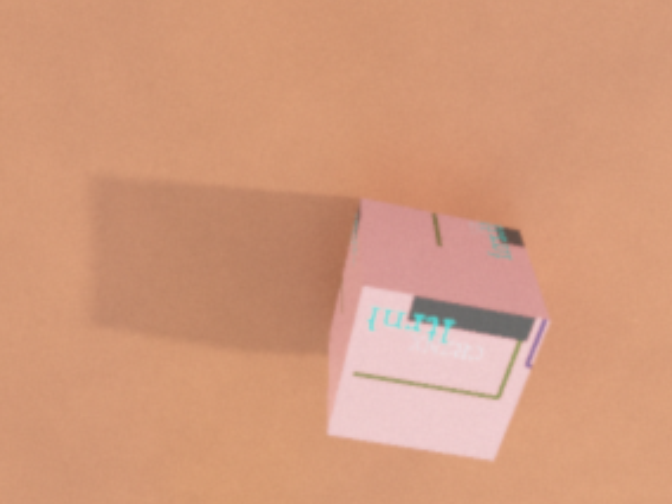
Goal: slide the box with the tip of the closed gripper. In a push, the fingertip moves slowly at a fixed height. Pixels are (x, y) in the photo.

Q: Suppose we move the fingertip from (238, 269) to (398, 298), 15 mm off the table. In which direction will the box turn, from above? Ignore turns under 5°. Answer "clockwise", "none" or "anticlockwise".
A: none
